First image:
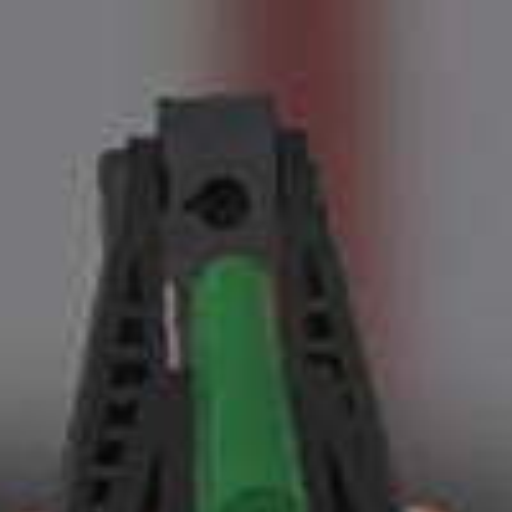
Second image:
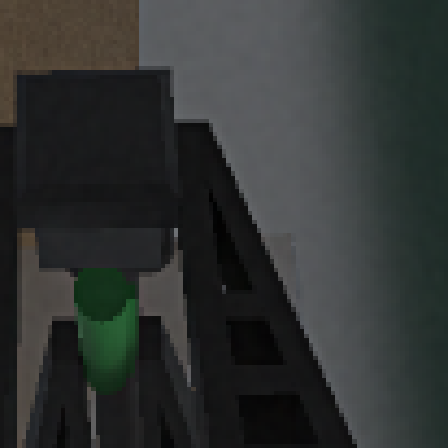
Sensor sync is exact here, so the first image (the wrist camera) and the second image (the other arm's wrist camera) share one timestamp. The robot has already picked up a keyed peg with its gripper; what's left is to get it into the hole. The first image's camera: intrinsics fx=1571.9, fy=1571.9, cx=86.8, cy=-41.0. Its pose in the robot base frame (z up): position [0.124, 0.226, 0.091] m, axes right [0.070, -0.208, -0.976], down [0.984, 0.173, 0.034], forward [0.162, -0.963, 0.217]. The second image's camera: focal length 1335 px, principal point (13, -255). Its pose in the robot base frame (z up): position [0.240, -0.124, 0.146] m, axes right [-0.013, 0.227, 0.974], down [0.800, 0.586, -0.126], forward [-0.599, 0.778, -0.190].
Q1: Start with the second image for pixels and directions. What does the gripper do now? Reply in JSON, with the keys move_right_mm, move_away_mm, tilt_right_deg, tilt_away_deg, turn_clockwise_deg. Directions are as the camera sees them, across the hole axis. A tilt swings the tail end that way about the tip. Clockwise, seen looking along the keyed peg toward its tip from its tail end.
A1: {"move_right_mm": 0.0, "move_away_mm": 0.1, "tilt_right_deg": 0, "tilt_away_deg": -6, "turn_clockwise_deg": 0}
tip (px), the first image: (233, 288)
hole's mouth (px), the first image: (223, 204)
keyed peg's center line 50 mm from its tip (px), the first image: (257, 487)
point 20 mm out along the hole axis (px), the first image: (230, 269)
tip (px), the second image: (100, 292)
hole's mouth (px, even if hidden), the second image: (98, 218)
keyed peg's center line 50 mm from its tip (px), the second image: (105, 362)
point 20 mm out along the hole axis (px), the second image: (100, 278)
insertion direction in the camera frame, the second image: [-0.06, -0.65, -0.76]
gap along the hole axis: 24.7 mm
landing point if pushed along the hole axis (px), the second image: (97, 219)
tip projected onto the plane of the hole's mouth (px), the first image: (223, 204)
